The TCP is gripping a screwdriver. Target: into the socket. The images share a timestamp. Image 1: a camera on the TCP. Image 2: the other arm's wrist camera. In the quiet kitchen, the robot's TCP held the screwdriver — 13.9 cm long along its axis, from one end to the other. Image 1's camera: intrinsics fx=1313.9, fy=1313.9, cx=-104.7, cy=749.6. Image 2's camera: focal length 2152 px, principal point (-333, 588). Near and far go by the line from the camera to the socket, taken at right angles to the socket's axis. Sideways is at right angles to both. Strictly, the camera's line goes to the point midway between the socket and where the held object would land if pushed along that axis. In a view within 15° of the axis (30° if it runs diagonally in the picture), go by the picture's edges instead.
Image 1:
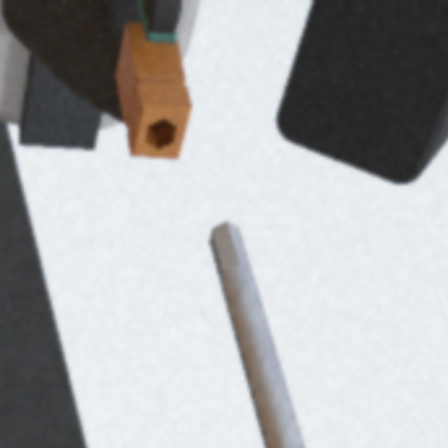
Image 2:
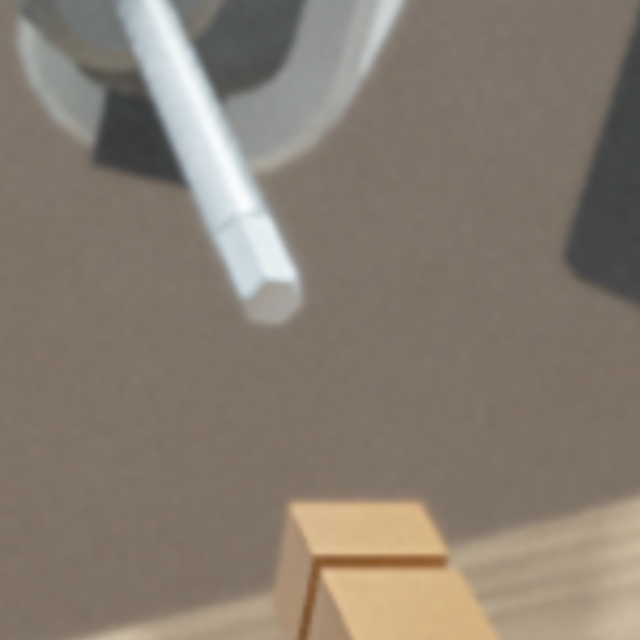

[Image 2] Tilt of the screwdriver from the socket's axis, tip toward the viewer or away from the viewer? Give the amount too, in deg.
0°
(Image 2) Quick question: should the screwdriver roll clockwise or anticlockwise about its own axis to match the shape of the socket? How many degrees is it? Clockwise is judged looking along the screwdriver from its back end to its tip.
Clockwise, 5°
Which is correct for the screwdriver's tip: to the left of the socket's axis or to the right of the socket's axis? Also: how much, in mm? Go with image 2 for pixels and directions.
Right, 3 mm
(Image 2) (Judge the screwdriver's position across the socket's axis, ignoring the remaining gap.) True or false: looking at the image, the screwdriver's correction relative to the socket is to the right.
False
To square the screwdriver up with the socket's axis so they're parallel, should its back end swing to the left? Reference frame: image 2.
Yes
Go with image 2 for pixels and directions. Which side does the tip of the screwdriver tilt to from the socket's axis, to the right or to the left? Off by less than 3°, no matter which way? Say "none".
none
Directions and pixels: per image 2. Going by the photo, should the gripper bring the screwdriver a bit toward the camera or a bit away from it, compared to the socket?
A bit away from the camera, 4 mm.
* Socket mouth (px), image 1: (161, 134)
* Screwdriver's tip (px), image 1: (223, 233)
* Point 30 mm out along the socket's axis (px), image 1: (186, 266)
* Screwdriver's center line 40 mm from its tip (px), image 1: (282, 439)
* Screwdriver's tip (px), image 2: (274, 301)
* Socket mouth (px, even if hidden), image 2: (342, 551)
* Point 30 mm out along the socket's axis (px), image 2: (233, 330)
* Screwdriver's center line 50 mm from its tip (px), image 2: (159, 42)
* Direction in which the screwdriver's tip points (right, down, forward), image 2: [-0.03, 0.56, -0.83]
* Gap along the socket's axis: 23 mm
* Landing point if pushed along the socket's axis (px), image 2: (367, 471)
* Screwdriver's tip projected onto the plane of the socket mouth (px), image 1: (201, 133)
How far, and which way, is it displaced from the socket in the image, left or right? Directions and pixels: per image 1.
5 mm right
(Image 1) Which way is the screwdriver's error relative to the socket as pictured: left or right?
Right
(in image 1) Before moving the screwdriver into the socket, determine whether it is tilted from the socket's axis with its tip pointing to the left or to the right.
Left
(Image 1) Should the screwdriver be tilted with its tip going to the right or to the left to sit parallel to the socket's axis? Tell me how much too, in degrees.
Right, 2°
